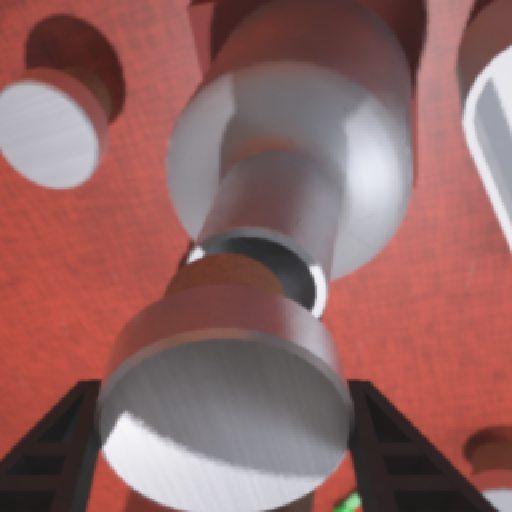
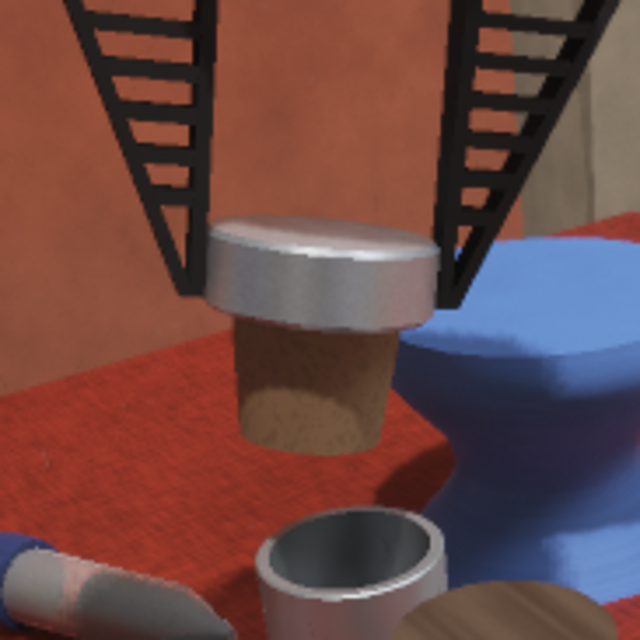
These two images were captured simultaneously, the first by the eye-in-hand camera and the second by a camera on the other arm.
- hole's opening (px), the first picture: (254, 289)
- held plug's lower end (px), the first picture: (224, 307)
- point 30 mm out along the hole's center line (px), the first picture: (226, 384)
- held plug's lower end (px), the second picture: (309, 435)
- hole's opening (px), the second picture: (349, 548)
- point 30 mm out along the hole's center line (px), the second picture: (329, 391)
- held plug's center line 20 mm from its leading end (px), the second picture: (317, 322)
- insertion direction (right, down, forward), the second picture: [0.06, 0.87, 0.49]
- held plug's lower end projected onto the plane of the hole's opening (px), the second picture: (322, 528)
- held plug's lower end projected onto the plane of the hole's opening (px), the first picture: (242, 253)
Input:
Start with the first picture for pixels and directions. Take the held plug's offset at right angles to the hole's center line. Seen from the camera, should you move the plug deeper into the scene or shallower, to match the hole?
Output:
Deeper
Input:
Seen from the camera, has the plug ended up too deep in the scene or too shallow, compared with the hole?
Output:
Too shallow
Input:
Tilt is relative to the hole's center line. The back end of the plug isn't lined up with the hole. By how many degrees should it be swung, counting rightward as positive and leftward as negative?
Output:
-10°
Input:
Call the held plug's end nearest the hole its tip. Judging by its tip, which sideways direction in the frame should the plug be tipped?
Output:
Right
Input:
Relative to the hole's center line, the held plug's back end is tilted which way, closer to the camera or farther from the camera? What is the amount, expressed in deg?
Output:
9° closer
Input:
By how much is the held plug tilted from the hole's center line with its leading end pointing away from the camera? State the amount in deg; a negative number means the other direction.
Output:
9
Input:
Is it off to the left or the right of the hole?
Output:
left
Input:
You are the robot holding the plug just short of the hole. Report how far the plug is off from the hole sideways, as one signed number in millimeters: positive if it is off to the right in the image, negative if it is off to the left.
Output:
-5 mm
